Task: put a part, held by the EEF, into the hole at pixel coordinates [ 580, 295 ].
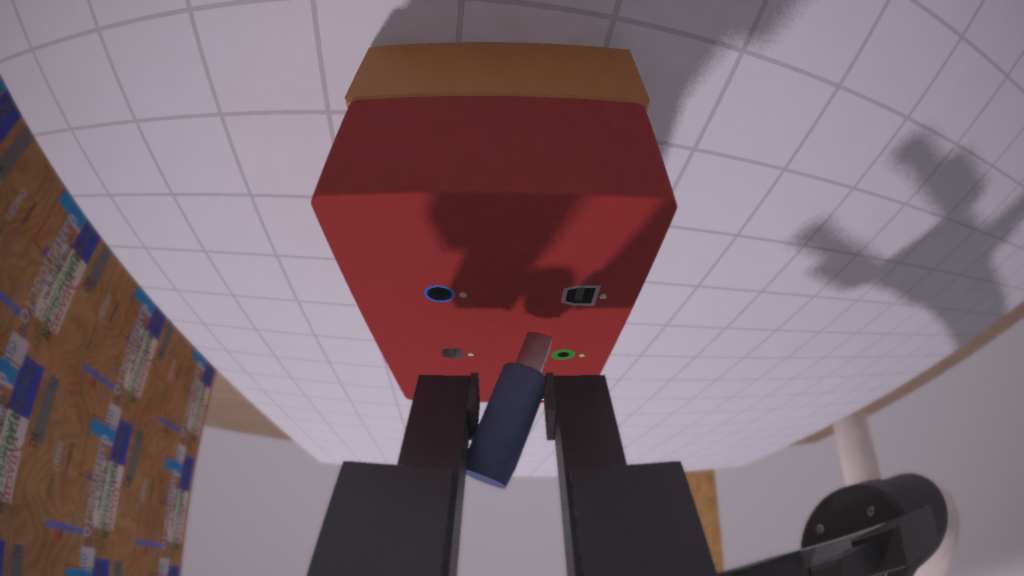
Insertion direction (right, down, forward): [0.00, -0.84, 0.54]
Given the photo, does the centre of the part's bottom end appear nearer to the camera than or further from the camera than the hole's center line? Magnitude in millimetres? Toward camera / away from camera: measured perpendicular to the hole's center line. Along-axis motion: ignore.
Further, 10.2 mm
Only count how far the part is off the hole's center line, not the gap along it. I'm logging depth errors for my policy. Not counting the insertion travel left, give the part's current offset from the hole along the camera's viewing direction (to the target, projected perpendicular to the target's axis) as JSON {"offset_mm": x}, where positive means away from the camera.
{"offset_mm": 10.2}
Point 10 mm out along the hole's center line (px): (582, 327)
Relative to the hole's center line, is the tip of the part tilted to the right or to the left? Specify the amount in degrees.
Right, 20°
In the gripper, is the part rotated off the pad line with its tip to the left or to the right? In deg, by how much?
Right, 21°
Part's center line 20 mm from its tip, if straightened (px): (541, 404)
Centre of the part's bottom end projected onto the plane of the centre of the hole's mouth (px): (538, 316)
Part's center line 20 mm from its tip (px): (515, 400)
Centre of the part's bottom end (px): (539, 339)
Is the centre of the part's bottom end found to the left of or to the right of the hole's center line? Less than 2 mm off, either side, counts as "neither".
Left
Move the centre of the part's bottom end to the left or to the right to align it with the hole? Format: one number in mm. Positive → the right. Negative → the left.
+12.2
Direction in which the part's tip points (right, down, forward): [0.35, -0.79, 0.51]
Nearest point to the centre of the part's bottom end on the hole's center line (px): (582, 319)
